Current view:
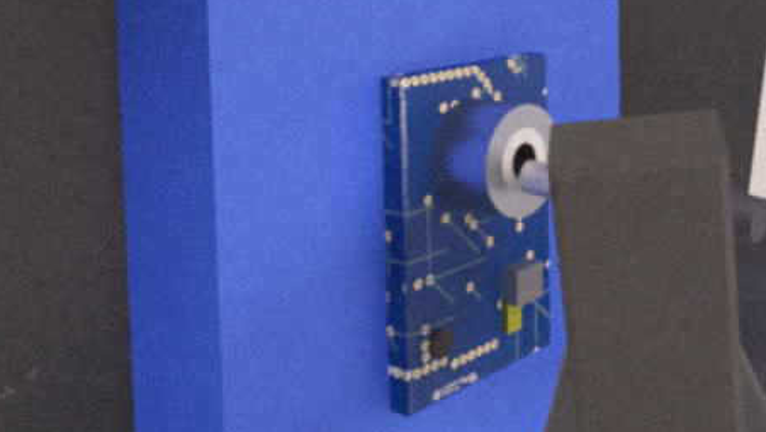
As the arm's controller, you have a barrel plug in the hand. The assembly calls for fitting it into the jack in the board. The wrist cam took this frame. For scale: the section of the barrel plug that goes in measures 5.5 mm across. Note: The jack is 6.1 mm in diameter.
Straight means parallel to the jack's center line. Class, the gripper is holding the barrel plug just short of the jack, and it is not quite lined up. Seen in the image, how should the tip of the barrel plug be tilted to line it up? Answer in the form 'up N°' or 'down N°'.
down 2°
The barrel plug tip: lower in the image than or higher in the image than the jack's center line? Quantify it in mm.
2.3 mm lower
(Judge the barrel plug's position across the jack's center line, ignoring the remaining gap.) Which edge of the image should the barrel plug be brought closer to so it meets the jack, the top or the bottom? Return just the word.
top
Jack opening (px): (524, 161)
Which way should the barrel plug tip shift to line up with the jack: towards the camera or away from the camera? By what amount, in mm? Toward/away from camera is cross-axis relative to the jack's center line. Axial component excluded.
0.7 mm away
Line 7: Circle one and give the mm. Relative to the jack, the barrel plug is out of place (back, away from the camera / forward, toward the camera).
Forward, toward the camera, 0.7 mm
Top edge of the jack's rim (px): (527, 142)
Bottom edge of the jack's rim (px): (520, 179)
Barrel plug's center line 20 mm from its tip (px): (633, 197)
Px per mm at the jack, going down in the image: 6.3
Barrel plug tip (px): (525, 175)
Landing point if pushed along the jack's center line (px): (518, 174)
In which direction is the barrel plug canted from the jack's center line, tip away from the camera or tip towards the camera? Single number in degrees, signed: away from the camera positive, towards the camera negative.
-5
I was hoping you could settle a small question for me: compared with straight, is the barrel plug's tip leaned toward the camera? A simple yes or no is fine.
Yes
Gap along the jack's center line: 1.3 mm
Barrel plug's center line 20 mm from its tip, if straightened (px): (627, 192)
